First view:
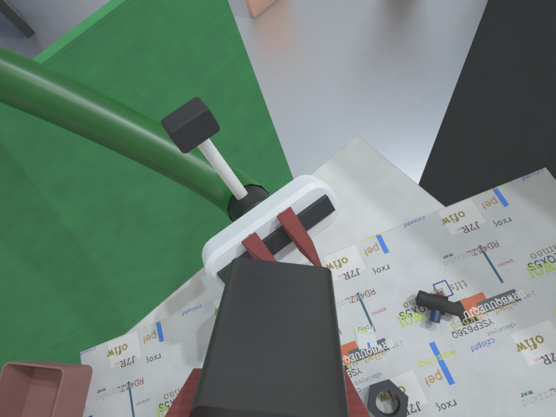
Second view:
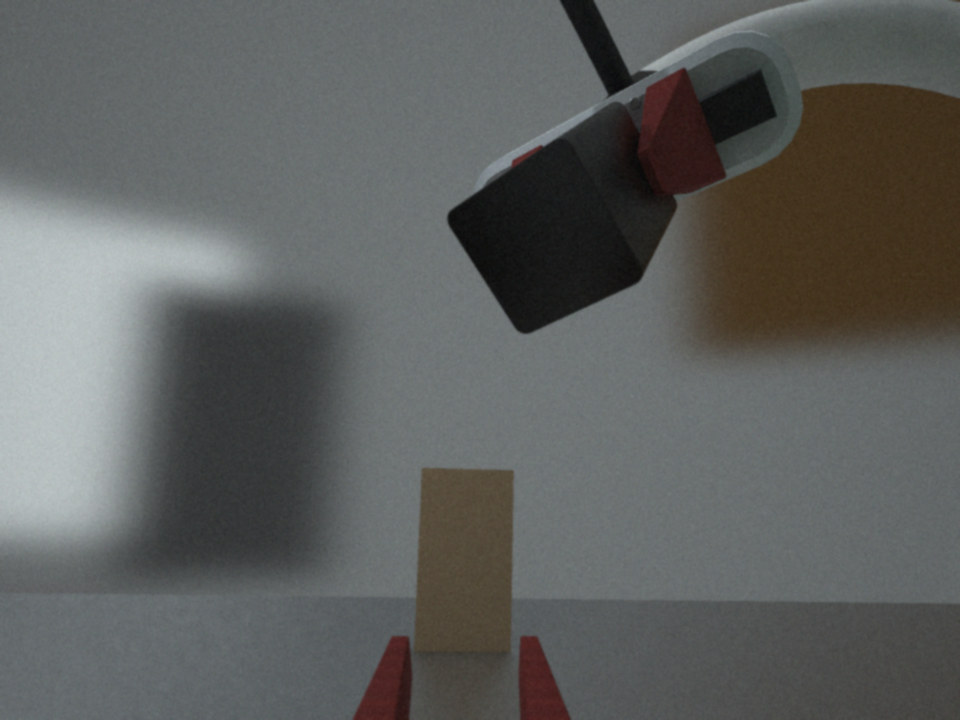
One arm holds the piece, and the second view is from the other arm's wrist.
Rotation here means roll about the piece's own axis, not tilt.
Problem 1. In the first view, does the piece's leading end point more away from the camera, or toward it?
Away

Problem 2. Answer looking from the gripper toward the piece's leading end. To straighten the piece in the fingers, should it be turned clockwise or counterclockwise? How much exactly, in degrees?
Counterclockwise, 6 degrees
